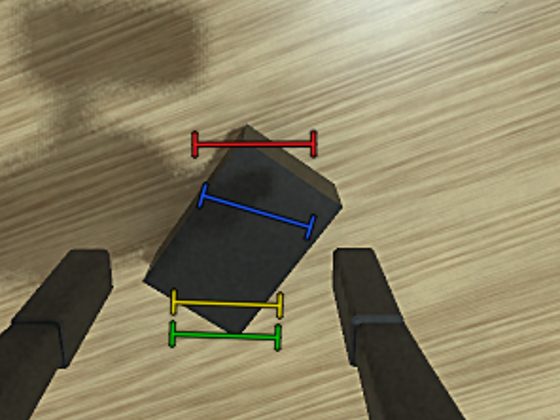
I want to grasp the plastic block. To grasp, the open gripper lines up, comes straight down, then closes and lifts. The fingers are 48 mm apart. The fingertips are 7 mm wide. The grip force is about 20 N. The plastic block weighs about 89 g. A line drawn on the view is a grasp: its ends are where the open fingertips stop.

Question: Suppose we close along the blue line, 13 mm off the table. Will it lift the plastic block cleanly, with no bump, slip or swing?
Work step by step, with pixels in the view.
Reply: Open fingertips: (202, 195) and (310, 227)
Way in: a finger hits the plastic block at (321, 233).
Answer: No.
